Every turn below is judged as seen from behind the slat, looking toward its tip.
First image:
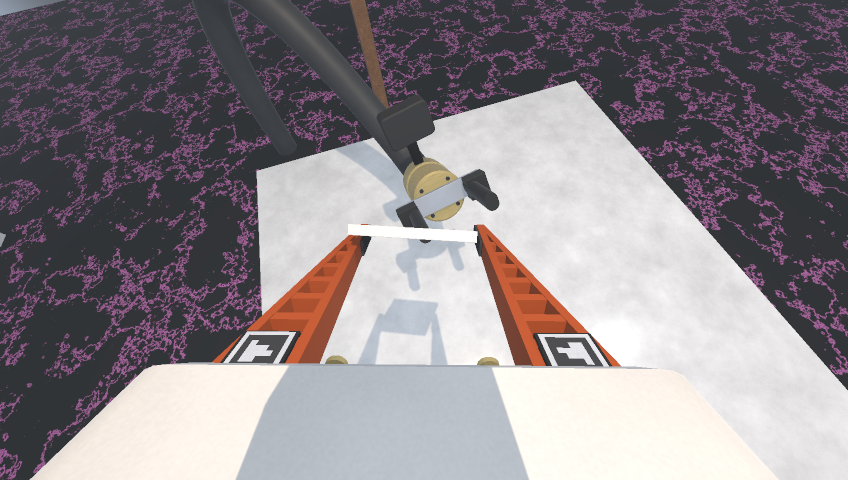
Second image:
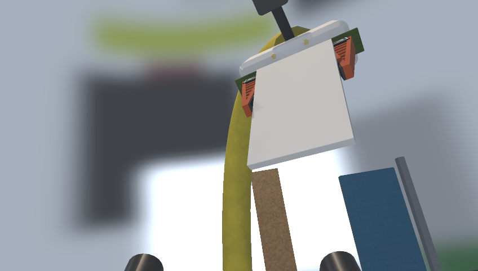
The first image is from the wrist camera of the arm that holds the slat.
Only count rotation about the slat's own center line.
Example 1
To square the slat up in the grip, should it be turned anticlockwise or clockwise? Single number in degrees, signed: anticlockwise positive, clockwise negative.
3.2
